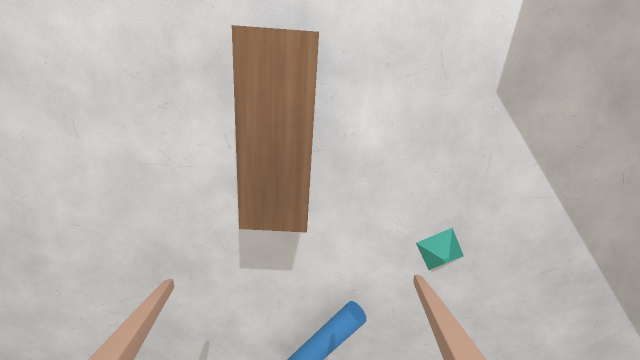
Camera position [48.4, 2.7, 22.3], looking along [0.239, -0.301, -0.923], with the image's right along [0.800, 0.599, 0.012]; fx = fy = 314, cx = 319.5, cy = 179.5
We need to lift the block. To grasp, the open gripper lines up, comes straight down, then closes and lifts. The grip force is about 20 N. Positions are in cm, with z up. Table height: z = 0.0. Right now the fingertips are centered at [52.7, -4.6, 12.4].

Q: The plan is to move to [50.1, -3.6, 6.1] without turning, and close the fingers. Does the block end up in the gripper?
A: No.

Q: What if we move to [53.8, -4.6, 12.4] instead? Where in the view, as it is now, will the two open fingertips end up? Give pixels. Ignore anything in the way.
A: [196, 294] and [432, 290]

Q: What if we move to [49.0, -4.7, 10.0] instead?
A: [116, 207] and [333, 203]

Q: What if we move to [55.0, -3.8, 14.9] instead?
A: [213, 352] and [500, 347]

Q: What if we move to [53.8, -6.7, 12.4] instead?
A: [172, 327] and [396, 323]
